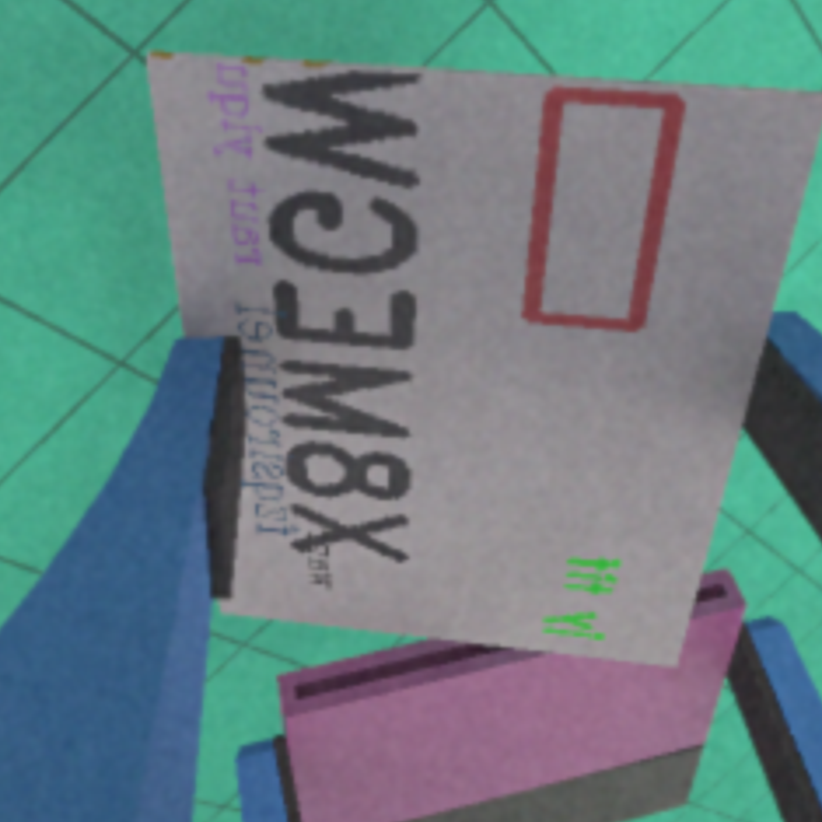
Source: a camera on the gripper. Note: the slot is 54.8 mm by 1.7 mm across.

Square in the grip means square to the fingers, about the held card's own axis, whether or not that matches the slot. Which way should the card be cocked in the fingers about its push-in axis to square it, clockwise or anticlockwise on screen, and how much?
anticlockwise, 9°
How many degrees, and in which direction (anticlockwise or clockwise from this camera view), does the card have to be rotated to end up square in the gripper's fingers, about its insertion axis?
9°, anticlockwise
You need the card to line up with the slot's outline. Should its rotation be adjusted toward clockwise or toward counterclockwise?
It should be adjusted toward counterclockwise.
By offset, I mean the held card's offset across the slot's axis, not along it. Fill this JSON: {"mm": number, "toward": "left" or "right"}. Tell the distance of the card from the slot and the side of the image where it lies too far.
{"mm": 9, "toward": "left"}
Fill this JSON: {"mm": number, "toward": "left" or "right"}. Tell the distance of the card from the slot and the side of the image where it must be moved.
{"mm": 9, "toward": "right"}
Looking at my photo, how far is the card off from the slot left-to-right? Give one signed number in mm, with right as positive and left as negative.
-9 mm
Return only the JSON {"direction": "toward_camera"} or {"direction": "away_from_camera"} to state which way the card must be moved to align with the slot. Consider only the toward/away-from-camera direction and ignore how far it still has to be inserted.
{"direction": "away_from_camera"}
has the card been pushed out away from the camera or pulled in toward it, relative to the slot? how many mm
pulled in toward the camera, 3 mm
